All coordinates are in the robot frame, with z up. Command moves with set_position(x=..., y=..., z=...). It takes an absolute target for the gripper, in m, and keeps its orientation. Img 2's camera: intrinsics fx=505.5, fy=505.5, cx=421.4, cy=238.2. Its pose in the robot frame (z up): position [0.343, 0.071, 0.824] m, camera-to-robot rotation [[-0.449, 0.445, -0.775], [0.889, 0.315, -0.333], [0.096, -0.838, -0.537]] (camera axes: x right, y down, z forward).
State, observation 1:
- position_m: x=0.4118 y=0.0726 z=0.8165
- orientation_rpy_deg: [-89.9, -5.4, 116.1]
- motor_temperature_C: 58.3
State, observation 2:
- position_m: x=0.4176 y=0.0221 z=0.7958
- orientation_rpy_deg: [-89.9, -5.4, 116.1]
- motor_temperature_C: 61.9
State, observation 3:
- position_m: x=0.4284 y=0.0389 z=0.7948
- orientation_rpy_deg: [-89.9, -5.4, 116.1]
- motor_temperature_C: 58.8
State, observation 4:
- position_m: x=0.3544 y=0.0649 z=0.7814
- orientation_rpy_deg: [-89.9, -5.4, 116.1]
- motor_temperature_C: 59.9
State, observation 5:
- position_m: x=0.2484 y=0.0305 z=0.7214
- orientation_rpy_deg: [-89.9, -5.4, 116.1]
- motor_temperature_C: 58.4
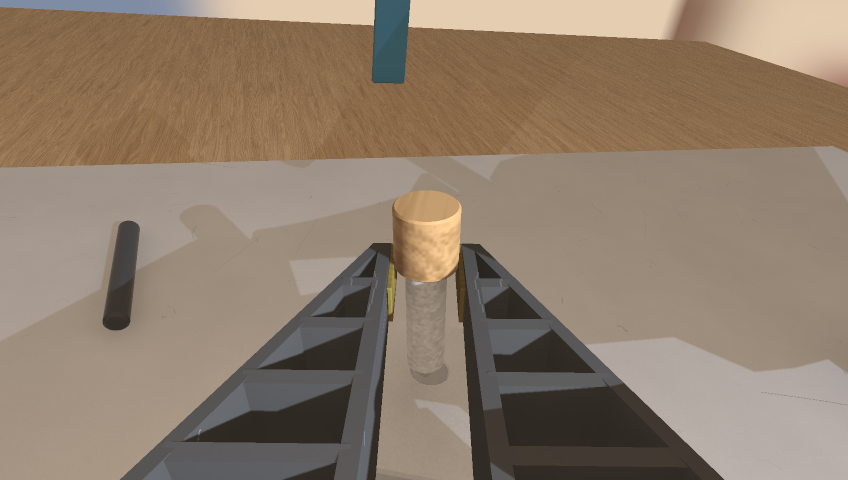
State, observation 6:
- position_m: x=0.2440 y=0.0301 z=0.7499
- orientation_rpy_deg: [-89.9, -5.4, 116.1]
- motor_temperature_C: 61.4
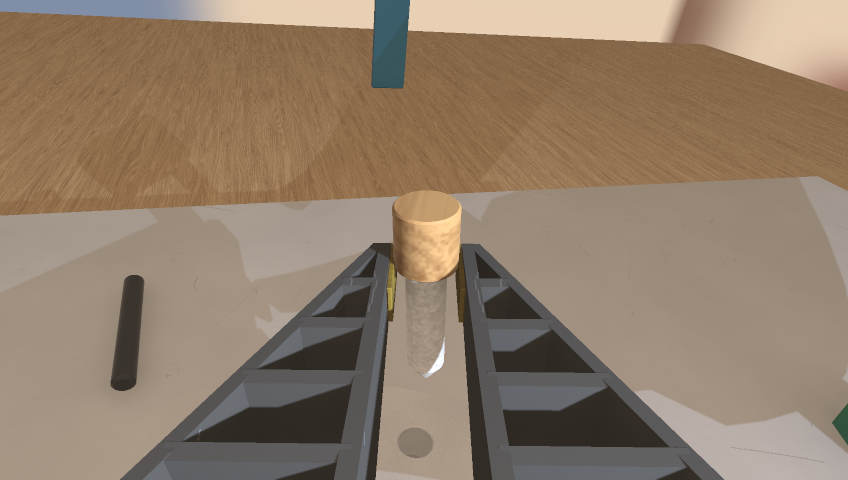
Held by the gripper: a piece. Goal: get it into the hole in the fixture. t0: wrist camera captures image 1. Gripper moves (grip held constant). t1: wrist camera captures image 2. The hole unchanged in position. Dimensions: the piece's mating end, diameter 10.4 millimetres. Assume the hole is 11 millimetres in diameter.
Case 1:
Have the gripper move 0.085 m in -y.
set_position(x=0.2440, y=-0.0549, z=0.7499)

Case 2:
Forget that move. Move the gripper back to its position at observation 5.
set_position(x=0.2484, y=0.0305, z=0.7214)

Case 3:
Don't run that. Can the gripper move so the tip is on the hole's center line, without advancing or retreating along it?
set_position(x=0.2440, y=0.0301, z=0.7499)
